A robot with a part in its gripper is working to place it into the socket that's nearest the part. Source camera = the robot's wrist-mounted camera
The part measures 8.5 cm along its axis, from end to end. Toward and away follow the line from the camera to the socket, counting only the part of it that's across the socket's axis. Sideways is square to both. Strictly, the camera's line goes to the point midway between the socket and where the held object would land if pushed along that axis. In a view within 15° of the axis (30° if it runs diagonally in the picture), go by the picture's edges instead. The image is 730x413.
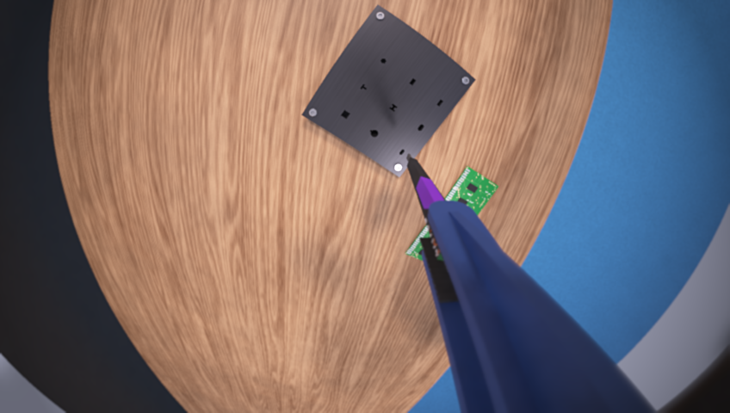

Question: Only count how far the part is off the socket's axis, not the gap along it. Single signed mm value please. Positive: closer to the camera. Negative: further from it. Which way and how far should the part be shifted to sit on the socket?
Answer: -5

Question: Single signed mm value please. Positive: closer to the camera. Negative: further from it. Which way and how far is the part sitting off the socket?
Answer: 5
